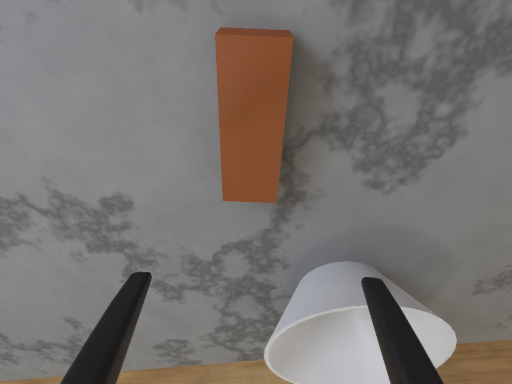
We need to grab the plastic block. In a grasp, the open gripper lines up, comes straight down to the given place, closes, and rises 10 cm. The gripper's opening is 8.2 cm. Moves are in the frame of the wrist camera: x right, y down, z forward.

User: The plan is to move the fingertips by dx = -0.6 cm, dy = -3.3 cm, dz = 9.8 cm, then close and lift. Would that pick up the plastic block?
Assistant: Yes

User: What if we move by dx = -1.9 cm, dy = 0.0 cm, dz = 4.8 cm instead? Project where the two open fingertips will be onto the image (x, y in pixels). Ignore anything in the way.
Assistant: [149, 249] and [295, 253]

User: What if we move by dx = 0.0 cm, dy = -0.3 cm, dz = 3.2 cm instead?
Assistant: [174, 251] and [338, 255]
